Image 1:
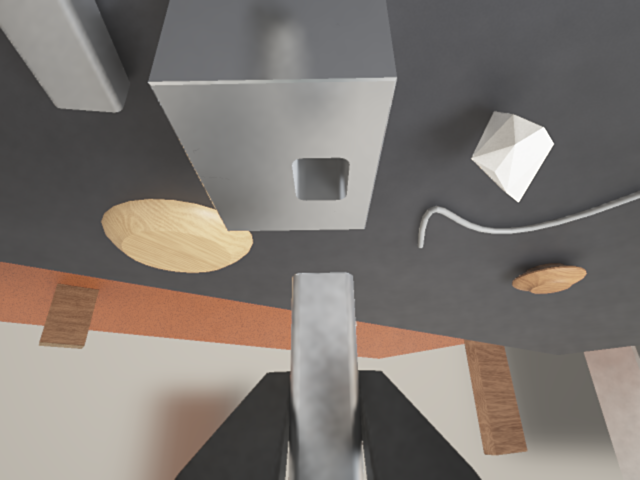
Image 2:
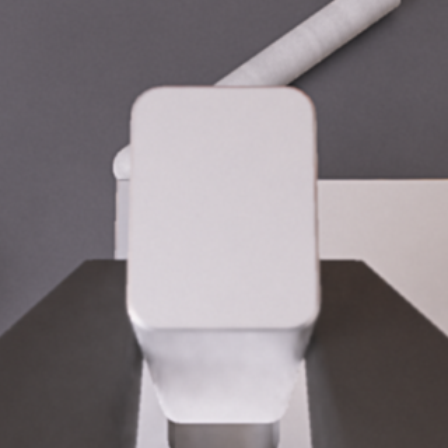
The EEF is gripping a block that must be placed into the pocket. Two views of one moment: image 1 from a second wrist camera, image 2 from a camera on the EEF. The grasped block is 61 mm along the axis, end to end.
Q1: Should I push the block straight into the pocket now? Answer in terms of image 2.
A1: Yes. It's lined up and straight, so guide it straight in.
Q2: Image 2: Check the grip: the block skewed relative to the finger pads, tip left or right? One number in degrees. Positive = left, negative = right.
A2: -0.1
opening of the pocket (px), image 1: (321, 181)
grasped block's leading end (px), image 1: (322, 286)
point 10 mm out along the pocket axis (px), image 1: (321, 203)
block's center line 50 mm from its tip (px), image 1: (325, 457)
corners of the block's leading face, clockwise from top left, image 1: (292, 273), (352, 272), (347, 296), (298, 297)
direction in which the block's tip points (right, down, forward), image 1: [-0.02, -0.91, 0.42]
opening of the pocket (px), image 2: (223, 385)
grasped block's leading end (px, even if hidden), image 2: (224, 337)
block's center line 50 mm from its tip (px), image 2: (223, 236)
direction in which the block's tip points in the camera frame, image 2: [0.00, 0.24, 0.97]
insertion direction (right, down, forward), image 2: [0.00, 0.24, 0.97]
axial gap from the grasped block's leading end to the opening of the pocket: 42.7 mm
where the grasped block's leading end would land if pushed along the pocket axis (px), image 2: (224, 386)
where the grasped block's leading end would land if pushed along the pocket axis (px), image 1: (320, 180)
